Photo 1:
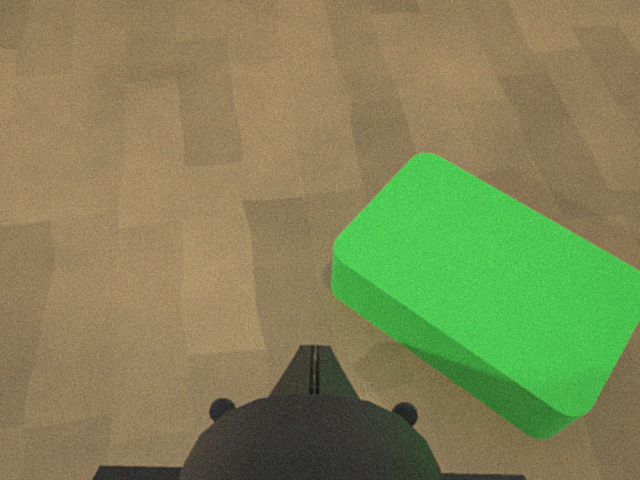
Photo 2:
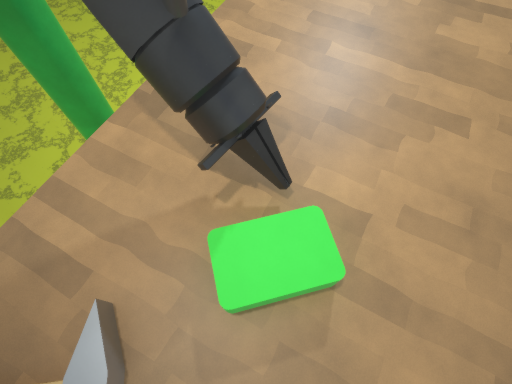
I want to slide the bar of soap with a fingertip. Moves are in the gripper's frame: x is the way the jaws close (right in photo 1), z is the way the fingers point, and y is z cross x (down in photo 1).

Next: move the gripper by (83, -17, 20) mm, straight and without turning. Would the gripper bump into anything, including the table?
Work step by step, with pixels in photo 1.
Path of the gripper's tip: (315, 356) to (570, 286)
Height above the table: 15 mm to 15 mm
After 27 mm, a finger hits the bar of soap at (412, 323).
Answer: Yes.

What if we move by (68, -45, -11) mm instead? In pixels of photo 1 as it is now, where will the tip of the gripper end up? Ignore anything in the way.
(576, 228)

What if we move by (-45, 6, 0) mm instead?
(166, 369)
